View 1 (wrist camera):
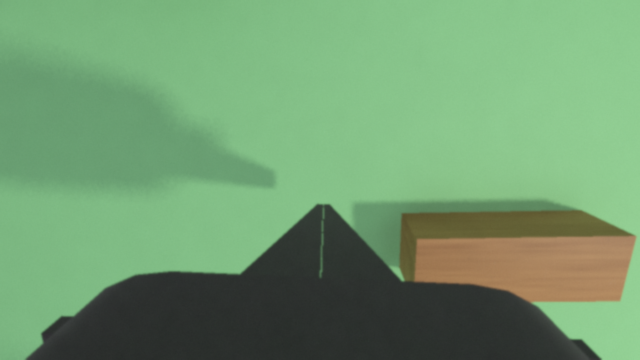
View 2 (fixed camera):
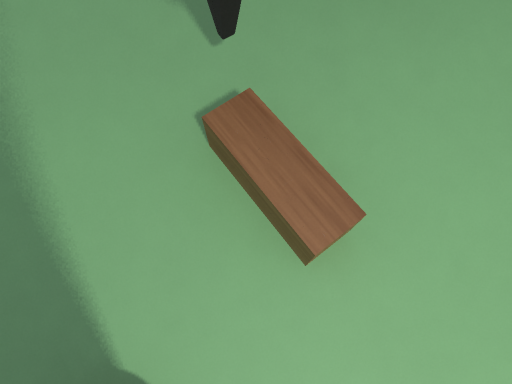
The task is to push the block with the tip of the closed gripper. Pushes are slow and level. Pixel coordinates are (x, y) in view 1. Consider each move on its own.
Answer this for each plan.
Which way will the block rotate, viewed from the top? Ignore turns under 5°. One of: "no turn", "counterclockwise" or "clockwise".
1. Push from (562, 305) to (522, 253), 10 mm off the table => counterclockwise
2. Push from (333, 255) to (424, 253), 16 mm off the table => no turn
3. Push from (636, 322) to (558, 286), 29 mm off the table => counterclockwise
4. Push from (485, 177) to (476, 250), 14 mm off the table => counterclockwise
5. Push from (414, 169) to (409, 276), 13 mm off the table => counterclockwise
